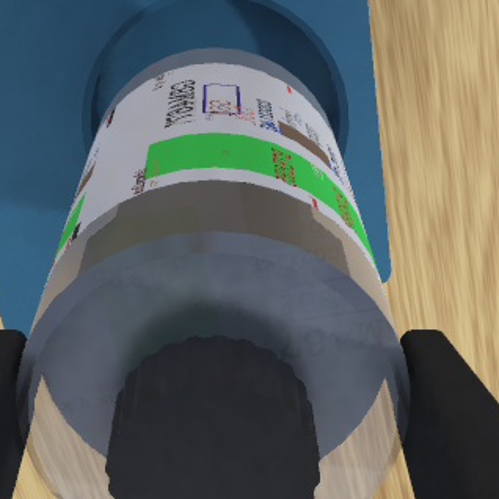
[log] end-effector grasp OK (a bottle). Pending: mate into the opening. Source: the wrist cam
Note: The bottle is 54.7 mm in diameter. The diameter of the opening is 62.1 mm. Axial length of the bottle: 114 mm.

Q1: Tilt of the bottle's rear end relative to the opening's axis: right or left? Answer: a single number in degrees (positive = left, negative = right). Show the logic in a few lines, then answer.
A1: Leading end at (214, 170)
50 mm back along its center line: (214, 264)
If it were straight, that would be at (214, 265)
The difference has a component of 0.1 px left
At about 5.51 px/mm, that's 0.1 / 5.51 = 0.0 mm
Its rear end leans asin(0.0 / 50) = 0° that way
Final answer: 0
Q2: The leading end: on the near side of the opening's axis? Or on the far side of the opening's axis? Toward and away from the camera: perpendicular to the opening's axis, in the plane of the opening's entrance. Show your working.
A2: Leading end at (214, 170), opening at (215, 128)
Gap along the axis ≈ 28.0 mm
Pushed straight in, it lands at (215, 131)
Its miss has a component of 3.0 px to the far side
Scale that way ≈ 3.97 px/mm
Offset = 3.0 / 3.97 = 0.8 mm
Final answer: far side
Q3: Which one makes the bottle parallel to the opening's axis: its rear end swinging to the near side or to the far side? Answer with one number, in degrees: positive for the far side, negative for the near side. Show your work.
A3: If it were straight, the bottle would be seen about 20° from end-on
It's seen about 19° from end-on
Its rear end leans 20 - 19 = 1° to the near side, so its leading end points to the far side
Final answer: 1
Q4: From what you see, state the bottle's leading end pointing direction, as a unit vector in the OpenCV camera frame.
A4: [0.00, -0.51, 0.86]
